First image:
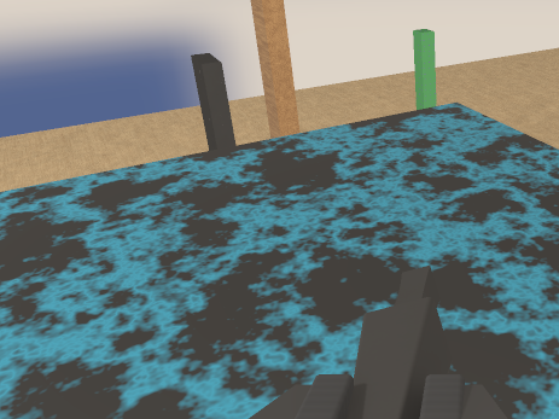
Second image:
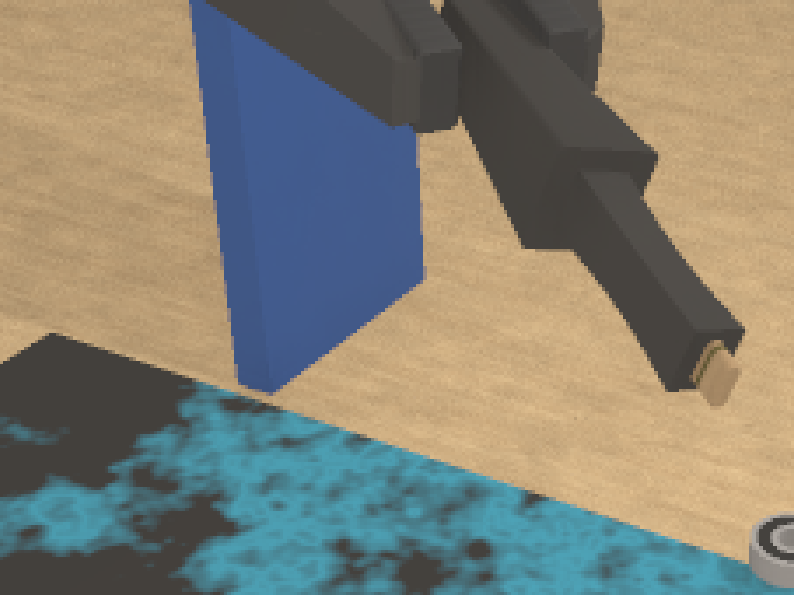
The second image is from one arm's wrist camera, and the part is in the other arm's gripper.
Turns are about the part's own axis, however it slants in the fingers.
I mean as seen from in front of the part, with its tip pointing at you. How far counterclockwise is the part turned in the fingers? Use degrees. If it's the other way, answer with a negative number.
-15

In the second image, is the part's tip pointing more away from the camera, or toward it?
Toward

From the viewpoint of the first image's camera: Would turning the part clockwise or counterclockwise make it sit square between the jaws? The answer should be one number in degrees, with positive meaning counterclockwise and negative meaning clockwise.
-15

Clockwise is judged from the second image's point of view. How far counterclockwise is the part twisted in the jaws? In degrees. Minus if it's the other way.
-15
